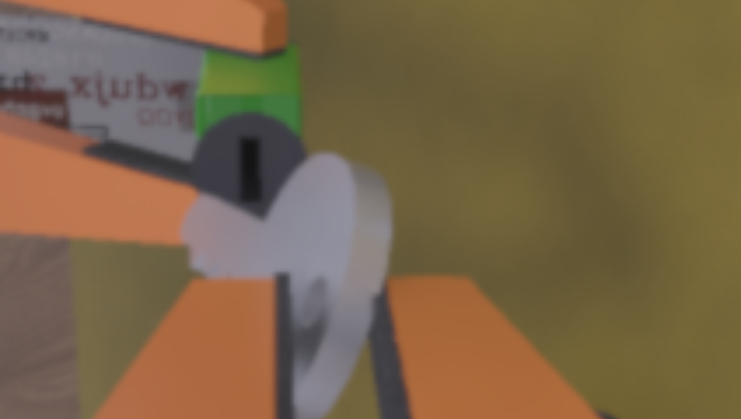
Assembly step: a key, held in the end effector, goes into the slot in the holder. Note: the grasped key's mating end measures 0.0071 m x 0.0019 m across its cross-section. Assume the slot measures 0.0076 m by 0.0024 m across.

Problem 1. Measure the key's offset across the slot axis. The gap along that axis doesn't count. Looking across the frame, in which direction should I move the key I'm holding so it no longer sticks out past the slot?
To the right.
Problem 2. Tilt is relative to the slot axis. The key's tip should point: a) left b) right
b
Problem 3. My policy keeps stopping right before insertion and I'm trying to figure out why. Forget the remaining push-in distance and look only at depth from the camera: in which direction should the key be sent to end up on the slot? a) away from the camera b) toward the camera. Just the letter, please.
b
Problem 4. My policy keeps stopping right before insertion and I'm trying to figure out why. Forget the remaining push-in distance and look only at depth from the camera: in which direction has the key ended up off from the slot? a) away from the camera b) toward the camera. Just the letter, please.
a
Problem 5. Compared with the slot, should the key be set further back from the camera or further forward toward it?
Further forward
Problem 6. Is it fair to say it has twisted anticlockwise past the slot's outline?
No
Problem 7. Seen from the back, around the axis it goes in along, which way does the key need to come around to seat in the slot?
Counterclockwise
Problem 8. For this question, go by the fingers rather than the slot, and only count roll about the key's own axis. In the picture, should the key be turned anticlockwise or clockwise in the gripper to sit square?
anticlockwise
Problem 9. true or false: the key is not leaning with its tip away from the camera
false
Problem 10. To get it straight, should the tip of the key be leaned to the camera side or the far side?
Lean it 12° to the camera side.
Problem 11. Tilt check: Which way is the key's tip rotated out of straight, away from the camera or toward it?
The tip is rotated 12° away from the camera.
